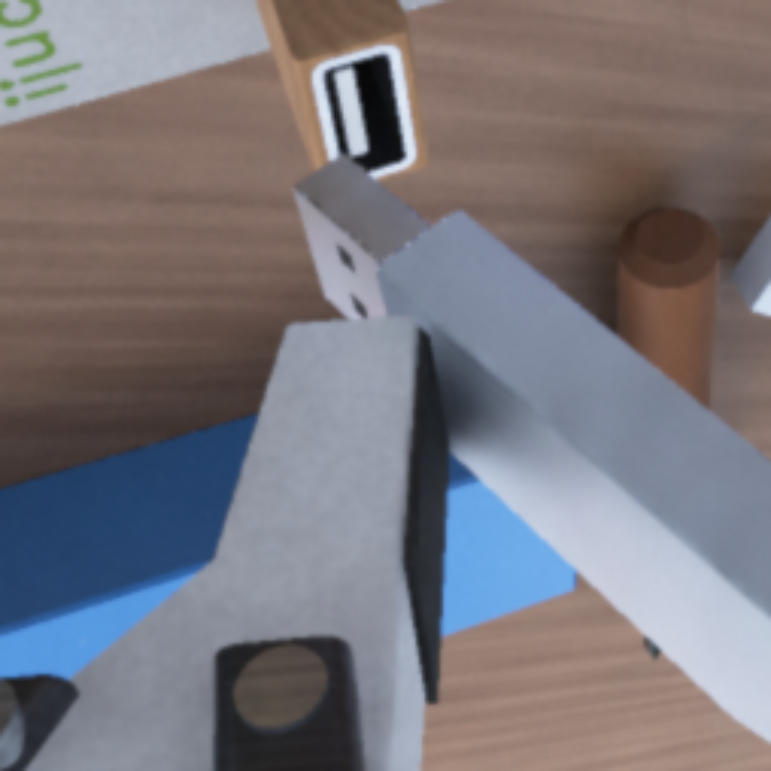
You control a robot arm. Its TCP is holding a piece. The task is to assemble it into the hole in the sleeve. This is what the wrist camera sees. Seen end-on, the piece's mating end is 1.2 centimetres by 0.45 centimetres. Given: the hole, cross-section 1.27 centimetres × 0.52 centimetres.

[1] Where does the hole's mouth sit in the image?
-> x=365, y=116
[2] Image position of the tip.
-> x=333, y=225
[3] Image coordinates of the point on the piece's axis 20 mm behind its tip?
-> x=506, y=377
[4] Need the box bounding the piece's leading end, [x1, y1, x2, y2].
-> [290, 150, 373, 296]
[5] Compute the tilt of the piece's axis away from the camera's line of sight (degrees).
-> 50
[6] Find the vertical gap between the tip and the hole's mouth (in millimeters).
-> 10.0
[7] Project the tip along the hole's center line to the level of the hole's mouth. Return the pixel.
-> x=300, y=130
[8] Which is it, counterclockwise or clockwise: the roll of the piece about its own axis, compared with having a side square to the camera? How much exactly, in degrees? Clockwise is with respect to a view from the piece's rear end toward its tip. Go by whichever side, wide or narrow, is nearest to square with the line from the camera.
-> 22 deg clockwise
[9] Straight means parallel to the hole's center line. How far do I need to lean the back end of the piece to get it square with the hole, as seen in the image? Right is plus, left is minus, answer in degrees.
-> -22°
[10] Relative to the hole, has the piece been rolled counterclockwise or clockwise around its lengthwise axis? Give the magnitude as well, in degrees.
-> 1 deg counterclockwise
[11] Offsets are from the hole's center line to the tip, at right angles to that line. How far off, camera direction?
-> 1.1 mm too close to the camera.
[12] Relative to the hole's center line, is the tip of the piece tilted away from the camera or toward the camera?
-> away
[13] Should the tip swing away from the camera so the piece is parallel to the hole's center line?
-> no
